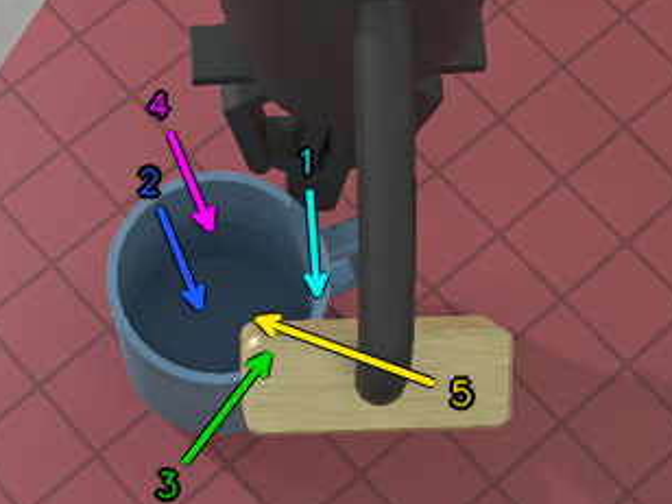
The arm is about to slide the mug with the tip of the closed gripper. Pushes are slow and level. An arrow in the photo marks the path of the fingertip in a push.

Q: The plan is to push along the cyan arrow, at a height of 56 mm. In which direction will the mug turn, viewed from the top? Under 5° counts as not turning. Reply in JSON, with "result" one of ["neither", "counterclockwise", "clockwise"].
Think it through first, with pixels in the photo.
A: The push goes from [309, 192] to [317, 293].
In the photo, it goes mostly down.
The center of mass is at [232, 311]. Projected to the push's height, it's at [232, 295].
The push's line passes right of the center of mass.
Pushing down, right of the center of mass, turns it clockwise.
Answer: {"result": "clockwise"}
